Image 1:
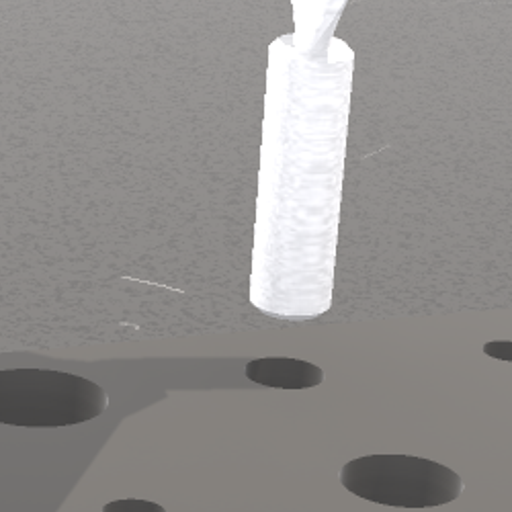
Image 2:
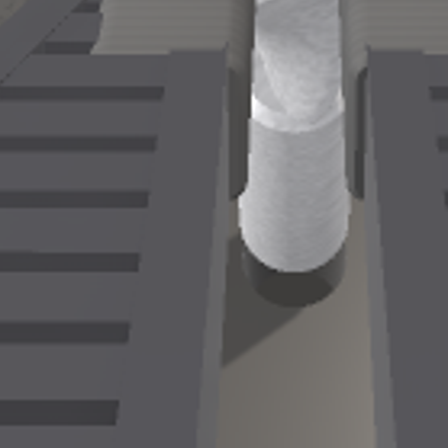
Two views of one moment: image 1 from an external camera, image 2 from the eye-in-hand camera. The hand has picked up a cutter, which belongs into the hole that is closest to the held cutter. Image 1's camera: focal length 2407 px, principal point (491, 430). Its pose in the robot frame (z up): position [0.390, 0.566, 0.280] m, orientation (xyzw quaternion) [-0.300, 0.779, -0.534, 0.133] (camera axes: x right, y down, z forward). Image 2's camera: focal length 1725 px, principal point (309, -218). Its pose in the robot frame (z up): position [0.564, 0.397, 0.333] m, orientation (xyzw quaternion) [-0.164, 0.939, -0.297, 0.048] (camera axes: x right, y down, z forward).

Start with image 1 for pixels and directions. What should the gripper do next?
It's lined up and straight, so push it straight in.
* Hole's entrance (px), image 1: (284, 372)
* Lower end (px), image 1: (289, 308)
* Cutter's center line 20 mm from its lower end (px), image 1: (302, 164)
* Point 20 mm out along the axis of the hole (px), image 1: (296, 232)
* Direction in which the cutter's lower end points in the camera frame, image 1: [-0.11, 0.91, 0.39]
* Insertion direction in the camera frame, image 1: [-0.11, 0.91, 0.39]
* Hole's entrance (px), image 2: (294, 256)
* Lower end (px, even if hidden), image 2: (294, 223)
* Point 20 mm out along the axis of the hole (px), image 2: (294, 183)
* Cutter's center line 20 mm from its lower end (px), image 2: (294, 144)
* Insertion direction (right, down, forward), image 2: [-0.01, 0.57, 0.82]
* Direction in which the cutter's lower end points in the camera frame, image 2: [-0.01, 0.57, 0.82]
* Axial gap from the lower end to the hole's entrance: 0.009 m
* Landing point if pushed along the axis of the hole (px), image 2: (294, 255)
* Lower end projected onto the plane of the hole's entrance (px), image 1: (284, 372)
